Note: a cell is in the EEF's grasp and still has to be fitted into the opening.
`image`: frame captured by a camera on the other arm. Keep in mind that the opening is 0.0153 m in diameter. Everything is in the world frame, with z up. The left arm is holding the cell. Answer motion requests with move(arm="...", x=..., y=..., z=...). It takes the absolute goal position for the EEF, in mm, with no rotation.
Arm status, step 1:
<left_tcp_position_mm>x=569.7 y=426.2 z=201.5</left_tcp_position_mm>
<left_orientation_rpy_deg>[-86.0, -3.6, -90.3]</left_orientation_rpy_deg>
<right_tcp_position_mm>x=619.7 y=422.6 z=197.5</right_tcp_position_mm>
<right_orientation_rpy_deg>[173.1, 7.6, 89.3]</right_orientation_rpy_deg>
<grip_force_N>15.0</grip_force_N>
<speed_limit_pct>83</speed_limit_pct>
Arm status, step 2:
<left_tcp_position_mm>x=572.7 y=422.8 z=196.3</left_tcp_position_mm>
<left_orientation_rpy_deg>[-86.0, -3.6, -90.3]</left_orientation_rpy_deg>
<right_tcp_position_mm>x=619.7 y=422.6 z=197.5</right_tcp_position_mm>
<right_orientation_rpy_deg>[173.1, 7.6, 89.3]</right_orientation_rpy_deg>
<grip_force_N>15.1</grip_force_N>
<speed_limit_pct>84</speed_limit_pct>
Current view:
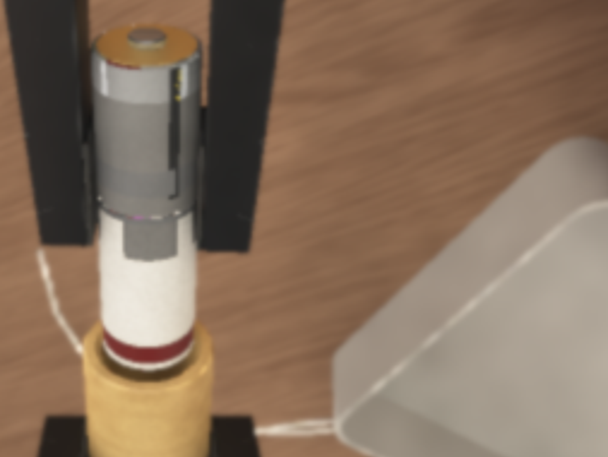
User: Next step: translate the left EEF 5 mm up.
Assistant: move(arm="left", x=572.7, y=422.8, z=201.3)
